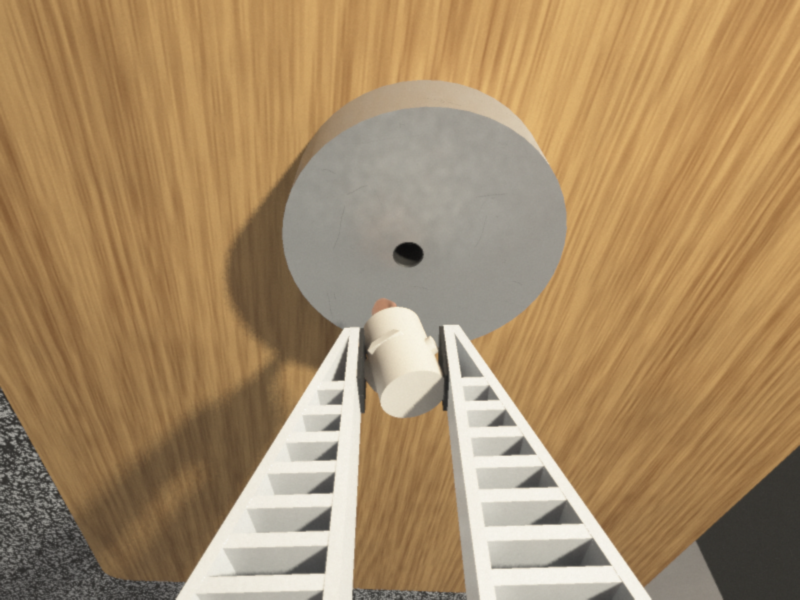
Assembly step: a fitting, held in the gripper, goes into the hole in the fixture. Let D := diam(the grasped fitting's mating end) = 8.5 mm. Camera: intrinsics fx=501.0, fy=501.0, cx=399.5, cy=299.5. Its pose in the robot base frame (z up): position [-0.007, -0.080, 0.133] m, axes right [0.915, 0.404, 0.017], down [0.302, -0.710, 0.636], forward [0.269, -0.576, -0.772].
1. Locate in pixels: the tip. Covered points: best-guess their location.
(382, 304)
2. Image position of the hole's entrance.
(408, 254)
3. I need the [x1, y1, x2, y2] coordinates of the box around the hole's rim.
[394, 243, 422, 266]
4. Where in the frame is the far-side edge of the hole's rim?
(408, 266)
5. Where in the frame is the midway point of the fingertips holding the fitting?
(402, 345)
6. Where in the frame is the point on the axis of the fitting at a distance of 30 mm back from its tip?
(405, 370)
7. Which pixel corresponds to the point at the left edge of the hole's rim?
(394, 255)
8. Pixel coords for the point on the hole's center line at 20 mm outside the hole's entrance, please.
(410, 292)
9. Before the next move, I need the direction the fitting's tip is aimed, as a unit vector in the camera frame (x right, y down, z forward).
[-0.24, -0.61, 0.76]
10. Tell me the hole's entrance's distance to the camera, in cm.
16.8 cm
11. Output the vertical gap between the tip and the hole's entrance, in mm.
14.1 mm
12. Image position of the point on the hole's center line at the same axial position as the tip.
(409, 280)
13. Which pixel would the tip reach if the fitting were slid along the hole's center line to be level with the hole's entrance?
(382, 278)
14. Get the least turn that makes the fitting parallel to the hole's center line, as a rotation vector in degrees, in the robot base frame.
[6, -12, 0]
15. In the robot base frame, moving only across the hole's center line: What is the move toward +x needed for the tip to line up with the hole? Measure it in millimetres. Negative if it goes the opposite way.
4.2
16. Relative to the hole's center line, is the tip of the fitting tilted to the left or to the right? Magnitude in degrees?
Left, 13°
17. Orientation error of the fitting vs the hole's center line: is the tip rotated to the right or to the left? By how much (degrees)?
Left, 13°
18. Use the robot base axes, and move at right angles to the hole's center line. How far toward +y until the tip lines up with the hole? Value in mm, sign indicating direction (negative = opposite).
12.3
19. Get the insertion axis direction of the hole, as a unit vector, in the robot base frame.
[0.00, 0.00, -1.00]
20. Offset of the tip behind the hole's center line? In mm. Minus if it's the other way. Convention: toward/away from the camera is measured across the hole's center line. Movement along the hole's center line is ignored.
9.5
